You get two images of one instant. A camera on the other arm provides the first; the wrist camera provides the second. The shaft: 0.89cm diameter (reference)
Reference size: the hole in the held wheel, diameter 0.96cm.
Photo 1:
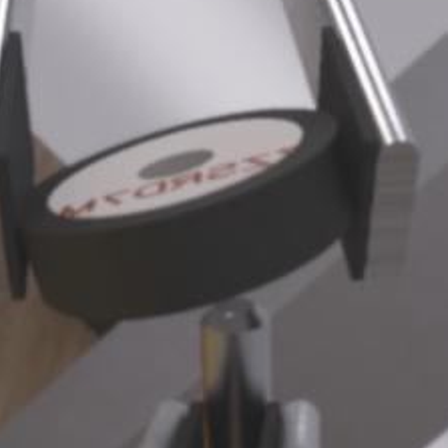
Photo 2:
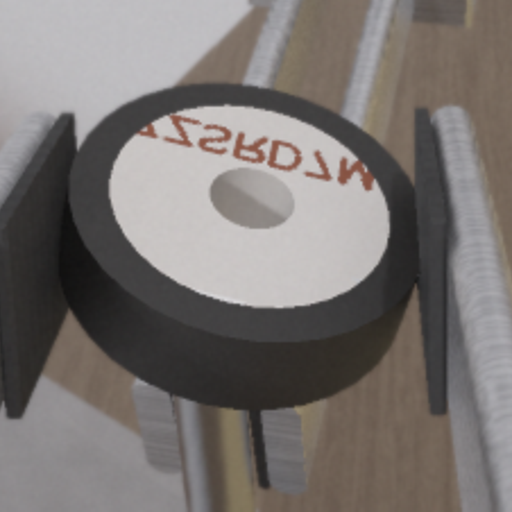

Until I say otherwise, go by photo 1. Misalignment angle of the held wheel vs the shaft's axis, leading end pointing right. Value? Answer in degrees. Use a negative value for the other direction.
14
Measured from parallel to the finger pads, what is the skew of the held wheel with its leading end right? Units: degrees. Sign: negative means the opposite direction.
14
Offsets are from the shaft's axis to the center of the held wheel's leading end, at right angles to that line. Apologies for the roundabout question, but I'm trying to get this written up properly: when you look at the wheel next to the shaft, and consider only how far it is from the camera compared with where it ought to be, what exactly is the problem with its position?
It's too close to the camera
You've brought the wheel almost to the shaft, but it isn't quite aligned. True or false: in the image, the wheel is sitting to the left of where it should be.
True
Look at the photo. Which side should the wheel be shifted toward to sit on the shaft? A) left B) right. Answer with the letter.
B
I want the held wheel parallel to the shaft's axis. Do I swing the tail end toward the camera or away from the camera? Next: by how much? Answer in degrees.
0°
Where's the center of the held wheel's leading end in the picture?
[201, 247]
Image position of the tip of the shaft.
[234, 304]
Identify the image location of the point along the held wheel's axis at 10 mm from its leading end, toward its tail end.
[178, 172]
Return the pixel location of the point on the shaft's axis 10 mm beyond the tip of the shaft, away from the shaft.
[233, 230]
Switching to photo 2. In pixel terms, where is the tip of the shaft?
[202, 328]
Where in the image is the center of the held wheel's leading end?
[233, 268]
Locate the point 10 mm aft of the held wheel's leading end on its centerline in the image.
[250, 204]
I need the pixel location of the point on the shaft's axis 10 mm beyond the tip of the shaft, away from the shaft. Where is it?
[196, 265]
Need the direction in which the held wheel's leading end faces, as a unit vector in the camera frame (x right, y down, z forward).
[-0.23, 0.84, 0.50]
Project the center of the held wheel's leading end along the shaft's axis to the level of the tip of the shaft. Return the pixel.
[238, 320]
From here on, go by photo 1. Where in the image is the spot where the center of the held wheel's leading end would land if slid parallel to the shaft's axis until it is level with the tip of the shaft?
[203, 310]
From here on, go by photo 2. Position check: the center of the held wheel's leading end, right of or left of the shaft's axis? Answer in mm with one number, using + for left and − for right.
-4
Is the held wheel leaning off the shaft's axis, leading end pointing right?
no
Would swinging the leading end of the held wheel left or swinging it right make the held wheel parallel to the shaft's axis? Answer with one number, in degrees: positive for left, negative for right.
-14
